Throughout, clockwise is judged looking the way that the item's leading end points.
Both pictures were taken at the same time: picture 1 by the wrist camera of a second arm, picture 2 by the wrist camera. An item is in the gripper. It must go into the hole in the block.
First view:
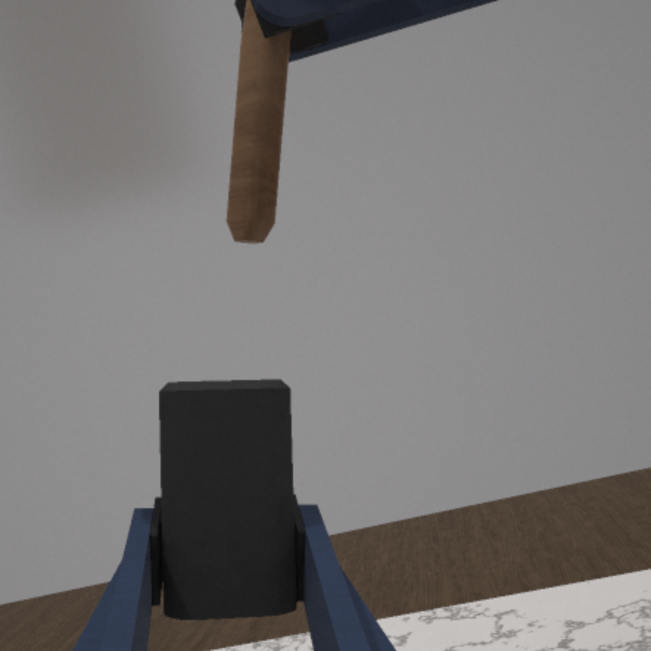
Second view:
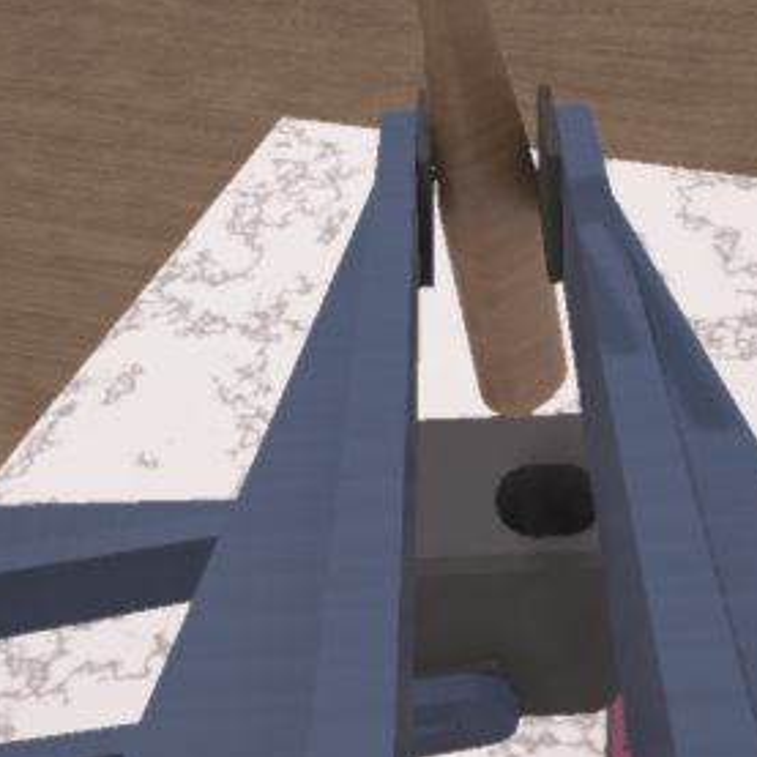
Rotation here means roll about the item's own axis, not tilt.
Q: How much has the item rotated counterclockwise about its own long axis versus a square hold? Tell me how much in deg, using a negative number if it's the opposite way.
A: 29.4
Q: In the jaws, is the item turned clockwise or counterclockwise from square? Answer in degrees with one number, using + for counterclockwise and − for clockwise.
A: 29.4
